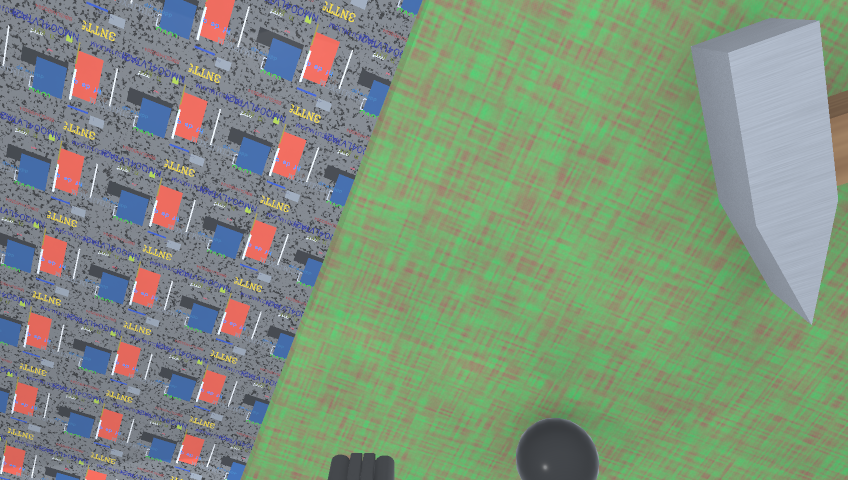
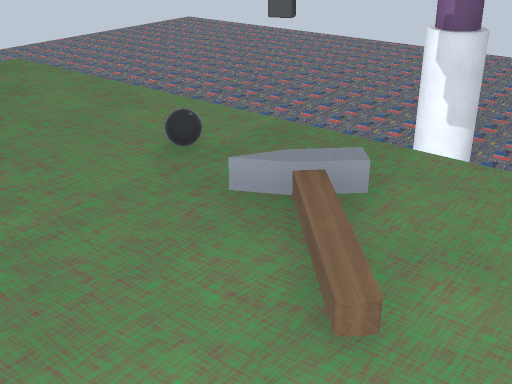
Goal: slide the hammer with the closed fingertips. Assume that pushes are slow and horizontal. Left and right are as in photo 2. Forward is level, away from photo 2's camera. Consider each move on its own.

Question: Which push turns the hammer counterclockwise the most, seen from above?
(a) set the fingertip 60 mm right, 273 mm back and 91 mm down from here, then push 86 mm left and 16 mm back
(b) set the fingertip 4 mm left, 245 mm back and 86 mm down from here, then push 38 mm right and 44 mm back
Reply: (b)

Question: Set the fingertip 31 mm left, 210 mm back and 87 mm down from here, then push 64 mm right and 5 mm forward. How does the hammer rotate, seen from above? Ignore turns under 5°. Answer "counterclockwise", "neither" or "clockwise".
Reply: counterclockwise

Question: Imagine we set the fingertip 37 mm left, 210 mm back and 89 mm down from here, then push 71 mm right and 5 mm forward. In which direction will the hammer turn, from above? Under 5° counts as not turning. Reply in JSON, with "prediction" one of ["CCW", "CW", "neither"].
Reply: {"prediction": "CCW"}

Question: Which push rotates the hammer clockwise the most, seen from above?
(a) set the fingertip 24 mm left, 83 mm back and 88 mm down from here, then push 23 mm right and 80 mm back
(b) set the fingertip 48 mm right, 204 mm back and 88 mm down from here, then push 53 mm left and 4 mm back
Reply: (b)

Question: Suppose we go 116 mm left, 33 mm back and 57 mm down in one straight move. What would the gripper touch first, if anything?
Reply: Nothing
